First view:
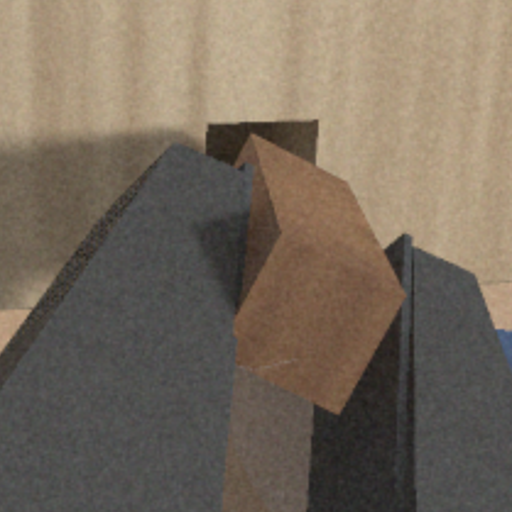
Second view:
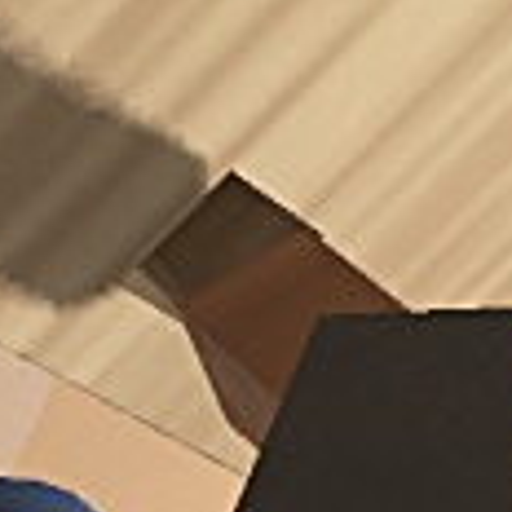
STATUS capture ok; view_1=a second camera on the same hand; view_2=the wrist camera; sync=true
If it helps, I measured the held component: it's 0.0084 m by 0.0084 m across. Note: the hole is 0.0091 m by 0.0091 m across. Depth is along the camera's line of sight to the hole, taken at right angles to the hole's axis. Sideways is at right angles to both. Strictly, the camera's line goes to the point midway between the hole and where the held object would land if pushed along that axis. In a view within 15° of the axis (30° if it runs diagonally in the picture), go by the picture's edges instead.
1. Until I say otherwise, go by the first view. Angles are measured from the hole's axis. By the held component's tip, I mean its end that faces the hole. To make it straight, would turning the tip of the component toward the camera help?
Yes
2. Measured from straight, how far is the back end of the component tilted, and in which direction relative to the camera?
15.4°, toward the camera
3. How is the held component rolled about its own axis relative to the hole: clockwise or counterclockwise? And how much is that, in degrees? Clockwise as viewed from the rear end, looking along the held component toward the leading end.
26.5 degrees clockwise
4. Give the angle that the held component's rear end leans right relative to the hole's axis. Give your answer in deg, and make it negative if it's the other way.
-2.6
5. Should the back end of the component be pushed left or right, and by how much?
Right, 2.6°
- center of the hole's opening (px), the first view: x=260, y=174
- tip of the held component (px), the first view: x=273, y=205
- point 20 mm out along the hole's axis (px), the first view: x=322, y=287
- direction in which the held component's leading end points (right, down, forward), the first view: [-0.06, -0.27, 0.96]
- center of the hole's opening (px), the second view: x=223, y=260
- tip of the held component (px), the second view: x=265, y=325
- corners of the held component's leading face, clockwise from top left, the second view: x=175, y=305, x=305, y=226, x=351, y=344, x=227, y=421
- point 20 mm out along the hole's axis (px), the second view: x=385, y=500
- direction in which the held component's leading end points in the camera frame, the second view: [-0.51, -0.47, 0.72]
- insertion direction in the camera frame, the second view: [-0.47, -0.68, 0.56]
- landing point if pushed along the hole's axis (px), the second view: x=220, y=258
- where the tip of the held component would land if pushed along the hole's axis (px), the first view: x=257, y=174
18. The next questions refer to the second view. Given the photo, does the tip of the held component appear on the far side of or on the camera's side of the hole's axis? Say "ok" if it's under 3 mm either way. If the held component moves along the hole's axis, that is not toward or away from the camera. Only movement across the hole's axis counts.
ok
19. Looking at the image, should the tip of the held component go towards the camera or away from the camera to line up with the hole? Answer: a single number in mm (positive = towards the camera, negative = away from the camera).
-0.2
